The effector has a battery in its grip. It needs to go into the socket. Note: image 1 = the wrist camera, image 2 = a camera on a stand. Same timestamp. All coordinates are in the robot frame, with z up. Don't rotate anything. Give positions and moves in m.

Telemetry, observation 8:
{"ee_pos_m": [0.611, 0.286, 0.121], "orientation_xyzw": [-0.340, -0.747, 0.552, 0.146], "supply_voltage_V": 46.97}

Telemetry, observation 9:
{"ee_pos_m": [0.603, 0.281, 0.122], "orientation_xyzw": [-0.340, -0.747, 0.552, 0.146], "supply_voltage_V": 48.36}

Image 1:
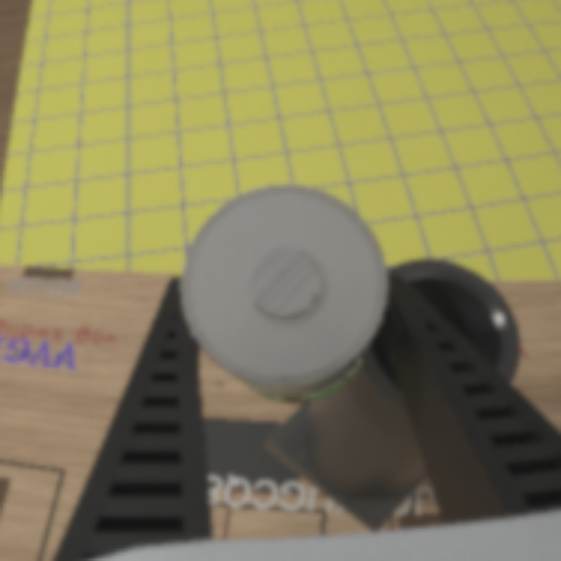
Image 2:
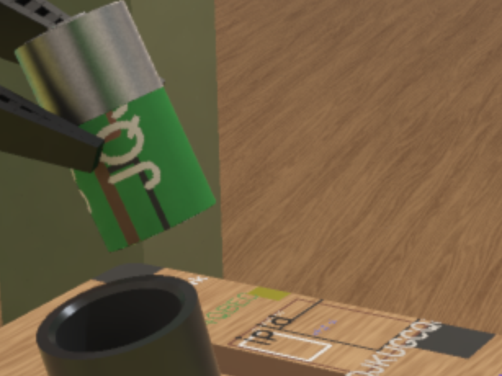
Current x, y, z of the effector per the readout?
[0.603, 0.281, 0.122]
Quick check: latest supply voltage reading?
48.36 V
